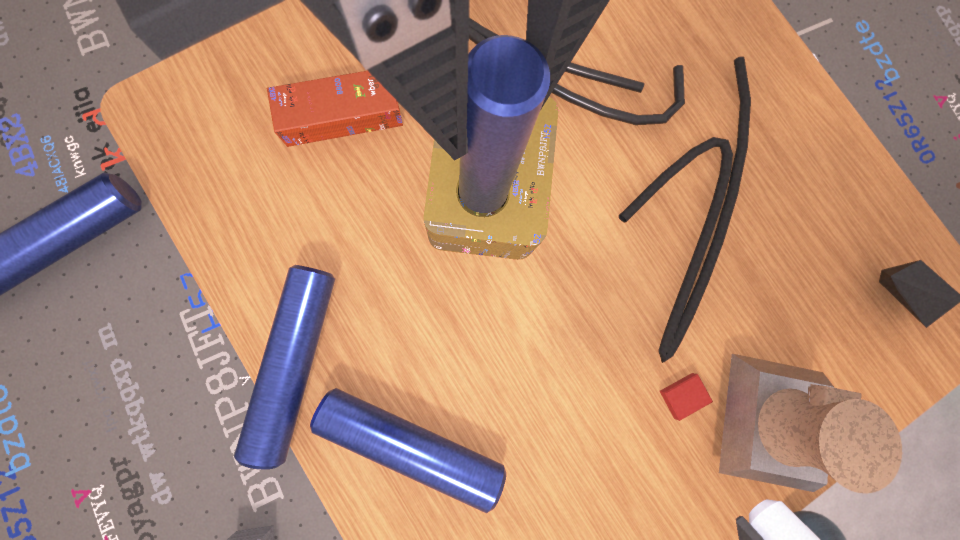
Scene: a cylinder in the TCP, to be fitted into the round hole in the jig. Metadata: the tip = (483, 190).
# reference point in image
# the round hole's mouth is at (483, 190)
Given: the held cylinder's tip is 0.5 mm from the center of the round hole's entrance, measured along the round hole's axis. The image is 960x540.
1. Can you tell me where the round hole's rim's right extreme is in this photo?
(507, 196)
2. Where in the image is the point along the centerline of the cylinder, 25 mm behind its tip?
(487, 169)
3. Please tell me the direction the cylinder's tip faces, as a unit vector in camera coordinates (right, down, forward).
[-0.06, 0.15, 0.99]
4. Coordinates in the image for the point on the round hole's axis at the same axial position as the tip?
(483, 190)
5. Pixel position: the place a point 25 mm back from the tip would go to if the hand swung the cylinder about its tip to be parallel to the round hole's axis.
(487, 169)
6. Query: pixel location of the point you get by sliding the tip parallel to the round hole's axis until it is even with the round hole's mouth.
(483, 190)
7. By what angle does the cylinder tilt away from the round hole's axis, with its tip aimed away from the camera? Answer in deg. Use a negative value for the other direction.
0.0
